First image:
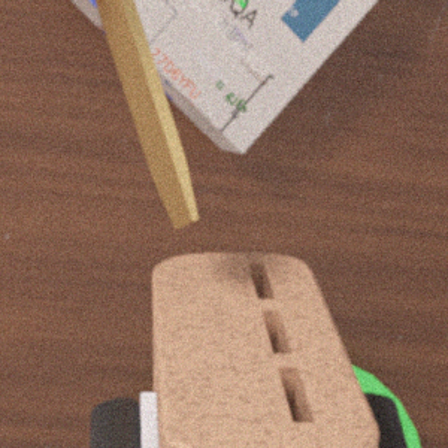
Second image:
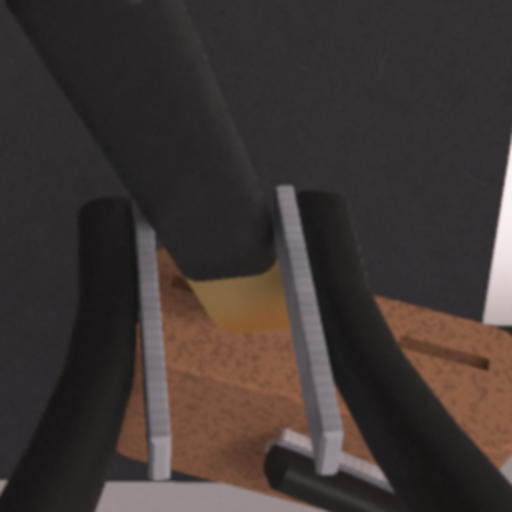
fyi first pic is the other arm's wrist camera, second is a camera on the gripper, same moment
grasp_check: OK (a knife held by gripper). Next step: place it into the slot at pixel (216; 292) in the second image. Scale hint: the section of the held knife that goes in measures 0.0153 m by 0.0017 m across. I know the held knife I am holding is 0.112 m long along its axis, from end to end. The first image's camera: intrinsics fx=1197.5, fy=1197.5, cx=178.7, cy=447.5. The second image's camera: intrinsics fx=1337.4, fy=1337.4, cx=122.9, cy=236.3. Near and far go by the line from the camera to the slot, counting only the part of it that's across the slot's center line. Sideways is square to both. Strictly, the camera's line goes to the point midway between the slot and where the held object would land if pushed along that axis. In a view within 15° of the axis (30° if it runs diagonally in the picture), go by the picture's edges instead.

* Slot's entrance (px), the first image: (260, 280)
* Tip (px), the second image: (269, 327)
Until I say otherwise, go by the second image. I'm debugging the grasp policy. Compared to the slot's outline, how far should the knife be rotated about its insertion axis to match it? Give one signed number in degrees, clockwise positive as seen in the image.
13°
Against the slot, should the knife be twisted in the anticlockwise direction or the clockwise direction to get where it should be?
clockwise
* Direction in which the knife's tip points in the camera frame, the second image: [0.25, 0.35, 0.90]
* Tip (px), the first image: (186, 224)
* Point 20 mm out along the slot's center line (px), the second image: (240, 228)
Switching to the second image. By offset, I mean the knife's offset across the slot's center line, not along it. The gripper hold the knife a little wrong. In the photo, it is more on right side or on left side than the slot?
Right side
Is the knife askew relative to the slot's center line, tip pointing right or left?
Right
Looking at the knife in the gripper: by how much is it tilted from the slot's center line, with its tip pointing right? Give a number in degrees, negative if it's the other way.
16
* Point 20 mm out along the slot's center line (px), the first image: (264, 150)
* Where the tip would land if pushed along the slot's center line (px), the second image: (254, 362)
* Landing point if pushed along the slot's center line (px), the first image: (186, 302)
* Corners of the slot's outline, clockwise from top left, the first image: (247, 263), (263, 263), (275, 299), (257, 299)
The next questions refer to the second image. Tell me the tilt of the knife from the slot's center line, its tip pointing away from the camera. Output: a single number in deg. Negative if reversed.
21
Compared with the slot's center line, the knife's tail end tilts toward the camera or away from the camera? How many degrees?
Toward, 21°
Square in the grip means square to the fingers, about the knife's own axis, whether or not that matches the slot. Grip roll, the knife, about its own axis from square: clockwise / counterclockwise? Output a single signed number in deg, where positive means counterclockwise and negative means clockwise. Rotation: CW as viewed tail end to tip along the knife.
-1
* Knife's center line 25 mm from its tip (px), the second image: (243, 278)
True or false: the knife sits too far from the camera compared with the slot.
False
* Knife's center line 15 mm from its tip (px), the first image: (153, 121)
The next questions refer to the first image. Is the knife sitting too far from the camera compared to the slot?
No
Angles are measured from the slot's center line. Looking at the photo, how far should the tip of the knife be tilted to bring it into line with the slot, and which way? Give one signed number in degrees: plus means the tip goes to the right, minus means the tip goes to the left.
-19°
